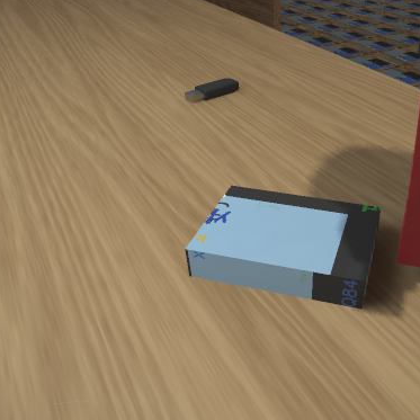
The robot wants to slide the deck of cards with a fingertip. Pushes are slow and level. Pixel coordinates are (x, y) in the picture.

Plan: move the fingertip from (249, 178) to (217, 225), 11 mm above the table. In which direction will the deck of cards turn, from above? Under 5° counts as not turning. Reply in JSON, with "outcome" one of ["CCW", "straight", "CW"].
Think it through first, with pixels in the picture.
In the picture, it goes mostly down.
The center of mass is at (289, 240). Projected to the push's height, it's at (289, 235).
The push's line passes left of the center of mass.
Pushing down, left of the center of mass, turns it counterclockwise.
Answer: {"outcome": "CCW"}
